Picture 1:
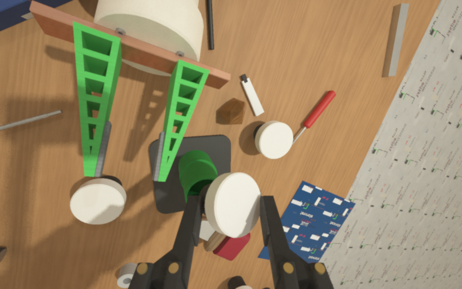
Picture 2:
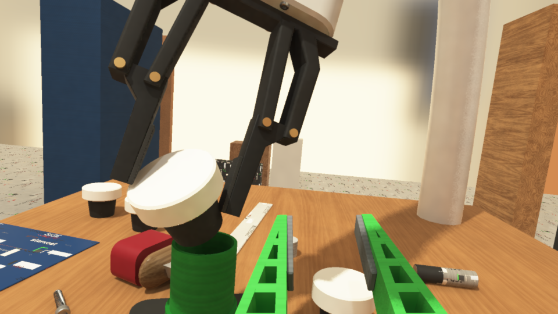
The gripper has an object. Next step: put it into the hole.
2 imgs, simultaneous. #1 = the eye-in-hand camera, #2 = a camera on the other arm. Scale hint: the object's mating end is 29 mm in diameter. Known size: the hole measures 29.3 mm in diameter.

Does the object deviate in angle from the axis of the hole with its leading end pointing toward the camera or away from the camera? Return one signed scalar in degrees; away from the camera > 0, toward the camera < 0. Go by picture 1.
17

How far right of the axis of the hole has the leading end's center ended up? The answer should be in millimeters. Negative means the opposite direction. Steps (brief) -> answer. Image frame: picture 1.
Leading end at [212, 199], hole at [205, 195]
Gap along the axis ≈ 8.5 mm
Pushed straight in, it lands at [210, 193]
Its miss has a component of 4.9 px right
Scale that way ≈ 1.25 px/mm
Offset = 4.9 / 1.25 = 3.9 mm
Final answer: 3.9

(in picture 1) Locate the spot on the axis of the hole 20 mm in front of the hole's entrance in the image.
[210, 210]

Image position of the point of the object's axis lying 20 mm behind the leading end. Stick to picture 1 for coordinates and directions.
[228, 202]

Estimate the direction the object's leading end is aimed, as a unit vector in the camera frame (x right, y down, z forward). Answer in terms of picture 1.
[-0.63, 0.14, 0.77]

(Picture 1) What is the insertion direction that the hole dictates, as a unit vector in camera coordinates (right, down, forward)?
[-0.30, -0.29, 0.91]

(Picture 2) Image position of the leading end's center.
[198, 226]

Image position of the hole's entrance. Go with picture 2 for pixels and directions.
[205, 242]

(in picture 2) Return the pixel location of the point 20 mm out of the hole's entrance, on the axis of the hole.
[207, 203]

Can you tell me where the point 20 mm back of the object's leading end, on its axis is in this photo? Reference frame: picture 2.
[182, 197]

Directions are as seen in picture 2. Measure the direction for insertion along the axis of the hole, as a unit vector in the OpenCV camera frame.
[-0.08, 0.99, 0.15]

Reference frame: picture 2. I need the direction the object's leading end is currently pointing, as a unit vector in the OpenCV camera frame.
[0.21, 0.79, 0.58]

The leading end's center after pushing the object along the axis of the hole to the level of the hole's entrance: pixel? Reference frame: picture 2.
[197, 242]
